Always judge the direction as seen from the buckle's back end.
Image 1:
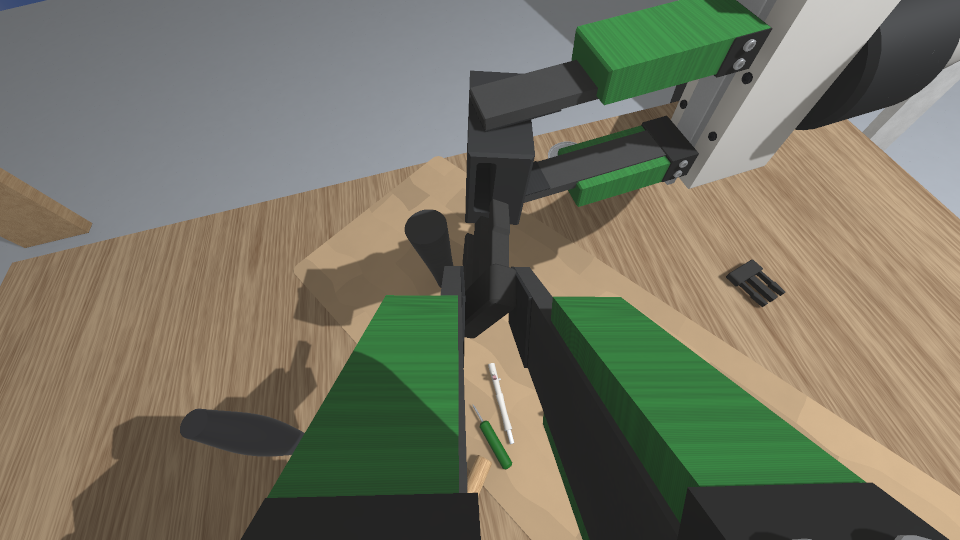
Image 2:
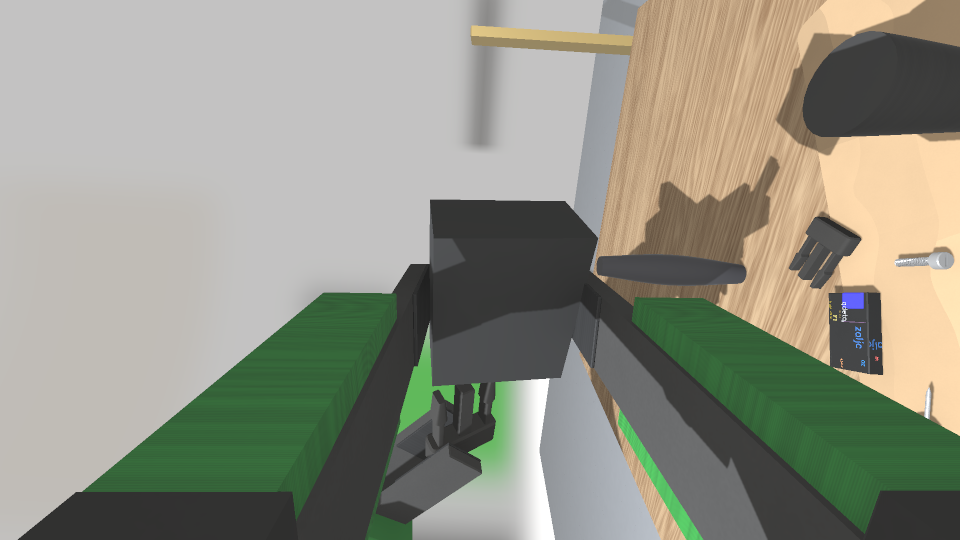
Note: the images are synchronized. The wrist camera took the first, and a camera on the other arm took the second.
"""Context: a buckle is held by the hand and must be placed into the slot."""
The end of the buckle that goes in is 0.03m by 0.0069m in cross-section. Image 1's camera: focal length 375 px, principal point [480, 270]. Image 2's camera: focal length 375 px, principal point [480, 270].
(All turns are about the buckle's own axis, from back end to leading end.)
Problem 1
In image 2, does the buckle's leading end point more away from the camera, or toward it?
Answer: Toward
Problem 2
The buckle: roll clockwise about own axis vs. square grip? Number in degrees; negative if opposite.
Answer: 22
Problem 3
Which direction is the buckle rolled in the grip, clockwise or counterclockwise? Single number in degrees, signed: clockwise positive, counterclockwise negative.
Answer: 22
